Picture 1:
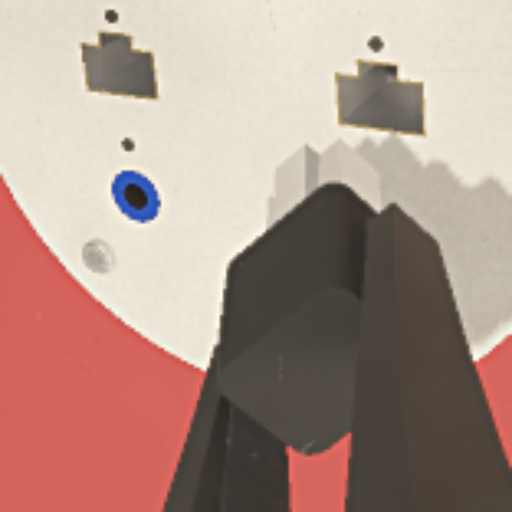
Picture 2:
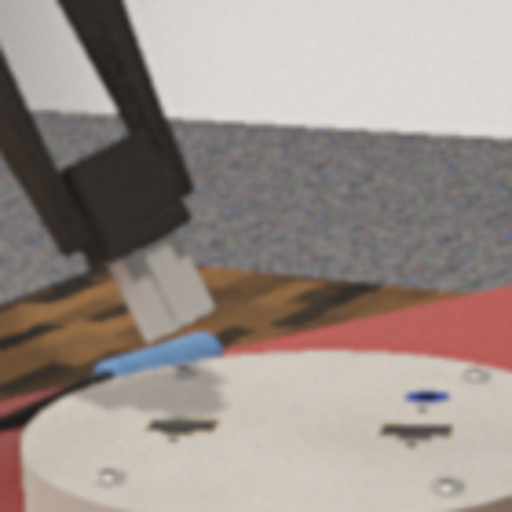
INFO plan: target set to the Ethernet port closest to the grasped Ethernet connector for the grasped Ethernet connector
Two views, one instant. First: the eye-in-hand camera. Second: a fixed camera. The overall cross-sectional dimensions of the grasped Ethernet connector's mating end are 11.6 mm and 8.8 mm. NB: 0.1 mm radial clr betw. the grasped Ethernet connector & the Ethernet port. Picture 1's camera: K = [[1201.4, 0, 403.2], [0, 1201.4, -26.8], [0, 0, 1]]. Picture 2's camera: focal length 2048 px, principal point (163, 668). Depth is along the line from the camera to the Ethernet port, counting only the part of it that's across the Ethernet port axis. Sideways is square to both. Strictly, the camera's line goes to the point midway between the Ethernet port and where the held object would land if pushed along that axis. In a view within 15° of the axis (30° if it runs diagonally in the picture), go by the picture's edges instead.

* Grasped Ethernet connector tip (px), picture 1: (323, 183)
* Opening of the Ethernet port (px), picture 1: (380, 104)
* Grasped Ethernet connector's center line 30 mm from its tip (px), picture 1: (322, 355)
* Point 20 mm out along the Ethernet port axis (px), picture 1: (308, 171)
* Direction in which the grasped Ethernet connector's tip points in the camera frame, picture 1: [-0.06, -0.38, 0.92]
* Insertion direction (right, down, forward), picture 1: [0.39, -0.29, 0.87]
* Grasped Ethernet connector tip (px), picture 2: (181, 325)
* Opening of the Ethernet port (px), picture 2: (182, 425)
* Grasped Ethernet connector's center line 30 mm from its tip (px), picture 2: (102, 167)
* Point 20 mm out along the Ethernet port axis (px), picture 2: (178, 313)
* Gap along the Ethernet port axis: 17.1 mm
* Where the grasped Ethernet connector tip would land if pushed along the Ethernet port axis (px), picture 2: (185, 420)
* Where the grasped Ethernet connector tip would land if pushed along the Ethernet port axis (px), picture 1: (382, 125)
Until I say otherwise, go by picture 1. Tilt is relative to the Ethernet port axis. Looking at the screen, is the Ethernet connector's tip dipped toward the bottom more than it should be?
No
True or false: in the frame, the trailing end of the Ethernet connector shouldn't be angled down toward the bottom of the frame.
True
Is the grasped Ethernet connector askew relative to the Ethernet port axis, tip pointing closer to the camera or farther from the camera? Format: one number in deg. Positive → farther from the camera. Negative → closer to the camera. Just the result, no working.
15
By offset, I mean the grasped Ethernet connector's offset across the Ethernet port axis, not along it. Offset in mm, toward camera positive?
-2.0 mm
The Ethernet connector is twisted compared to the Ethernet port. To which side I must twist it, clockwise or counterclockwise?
Clockwise
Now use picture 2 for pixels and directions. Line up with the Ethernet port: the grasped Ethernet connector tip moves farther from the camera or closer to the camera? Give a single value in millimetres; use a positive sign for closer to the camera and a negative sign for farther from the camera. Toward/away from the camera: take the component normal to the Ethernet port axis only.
2.9
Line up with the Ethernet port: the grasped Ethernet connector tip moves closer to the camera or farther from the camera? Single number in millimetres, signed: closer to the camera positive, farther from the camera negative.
2.9
